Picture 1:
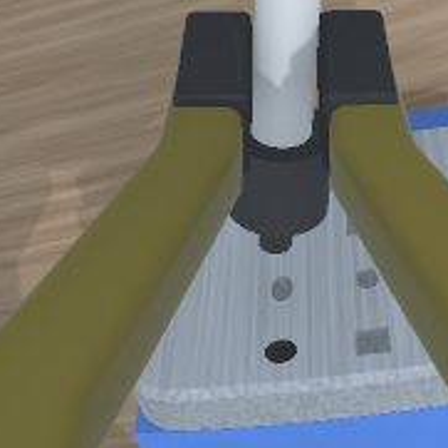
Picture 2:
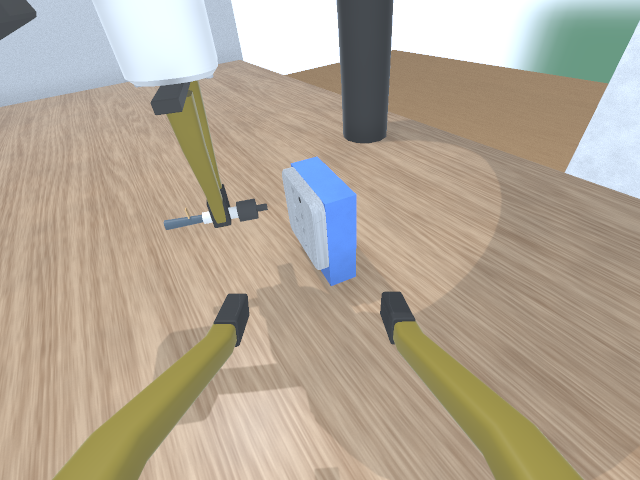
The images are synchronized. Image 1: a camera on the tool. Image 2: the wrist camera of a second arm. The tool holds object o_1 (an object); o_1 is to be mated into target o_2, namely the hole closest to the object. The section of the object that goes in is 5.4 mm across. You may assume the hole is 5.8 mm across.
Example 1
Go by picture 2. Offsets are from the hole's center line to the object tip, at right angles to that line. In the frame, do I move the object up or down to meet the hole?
down
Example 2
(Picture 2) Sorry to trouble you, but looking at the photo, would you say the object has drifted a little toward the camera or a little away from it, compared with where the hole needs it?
away
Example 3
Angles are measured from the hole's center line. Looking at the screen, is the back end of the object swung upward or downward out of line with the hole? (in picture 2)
upward
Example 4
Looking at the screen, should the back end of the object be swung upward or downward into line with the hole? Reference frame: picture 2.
downward
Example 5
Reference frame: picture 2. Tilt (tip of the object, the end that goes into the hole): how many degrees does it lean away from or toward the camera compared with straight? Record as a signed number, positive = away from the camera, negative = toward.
-10°
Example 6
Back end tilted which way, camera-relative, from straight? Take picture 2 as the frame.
Away from the camera.
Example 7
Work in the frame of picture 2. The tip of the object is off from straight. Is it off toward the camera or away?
toward
